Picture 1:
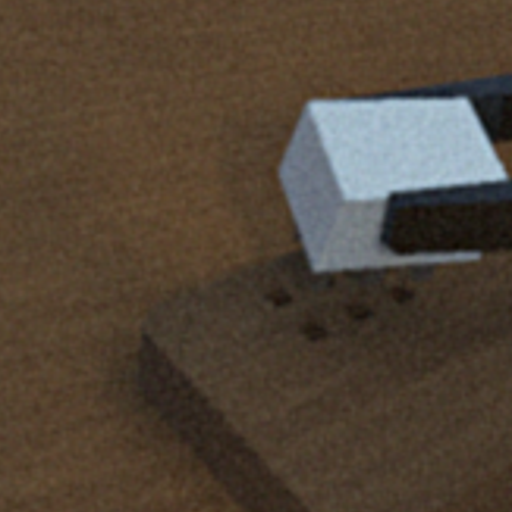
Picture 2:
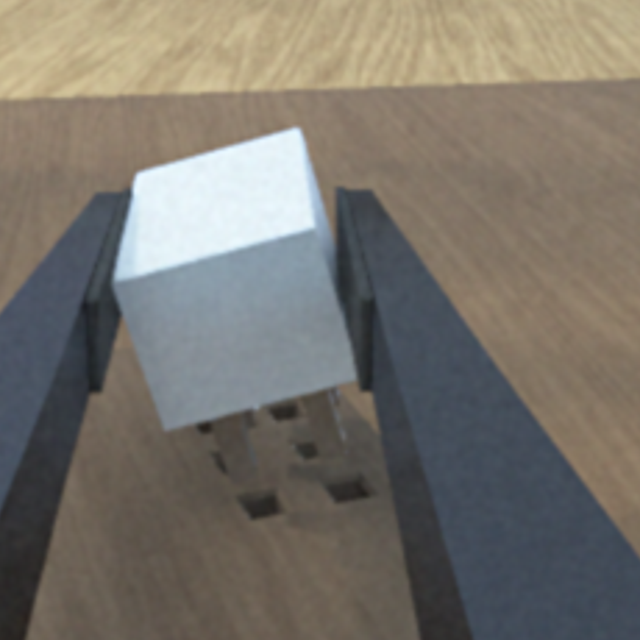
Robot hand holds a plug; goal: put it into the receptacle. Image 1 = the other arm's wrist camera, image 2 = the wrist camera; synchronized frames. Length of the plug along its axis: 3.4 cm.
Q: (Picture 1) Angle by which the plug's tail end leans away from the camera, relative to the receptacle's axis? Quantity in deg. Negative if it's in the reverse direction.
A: -12
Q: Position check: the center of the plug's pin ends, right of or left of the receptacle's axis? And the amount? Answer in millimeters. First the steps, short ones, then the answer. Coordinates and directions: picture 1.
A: Lower end at (359, 255), receptacle at (340, 292)
Gap along the axis ≈ 8.1 mm
Pushed straight in, it lands at (353, 287)
Its miss has a component of 11.8 px right
Scale that way ≈ 4.72 px/mm
Offset = 11.8 / 4.72 = 2.5 mm
=> Right, 2.5 mm
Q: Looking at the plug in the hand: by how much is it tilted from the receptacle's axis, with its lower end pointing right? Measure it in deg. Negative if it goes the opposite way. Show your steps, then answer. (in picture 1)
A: Lower end at (359, 255)
30 mm back along its center line: (404, 158)
If it were straight, that would be at (380, 132)
The difference has a component of 27.4 px right
At about 4.94 px/mm, that's 27.4 / 4.94 = 5.5 mm
Its tail end leans asin(5.5 / 30) = 11° that way, so its lower end points left
=> -11
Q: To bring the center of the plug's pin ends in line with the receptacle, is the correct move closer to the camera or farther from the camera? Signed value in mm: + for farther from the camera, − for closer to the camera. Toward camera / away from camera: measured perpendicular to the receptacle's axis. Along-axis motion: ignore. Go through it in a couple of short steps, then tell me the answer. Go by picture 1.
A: Picture 1: lower end at (359, 255), receptacle at (340, 292)
Picture 2: lower end at (285, 412), receptacle at (276, 452)
Let g be the gap along the axis, d the offset away from picture 1's camera, and s the offset to the right in picture 1
s ≈ 2.5 mm
In picture 1 it looks 8.1 mm out along the axis: 0.8 g + 0.6 d = 8.1
In picture 2 it looks 1.3 mm across the axis (right is positive): 0.89 d - 0.46 s = 1.3
Solving: g = 8.1 mm, d = 2.8 mm
=> -2.8
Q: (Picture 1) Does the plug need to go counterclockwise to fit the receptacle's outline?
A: Yes
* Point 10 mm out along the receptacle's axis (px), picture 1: (347, 252)
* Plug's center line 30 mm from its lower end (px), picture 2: (223, 222)
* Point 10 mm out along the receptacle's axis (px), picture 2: (276, 389)
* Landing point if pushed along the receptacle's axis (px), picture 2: (285, 465)
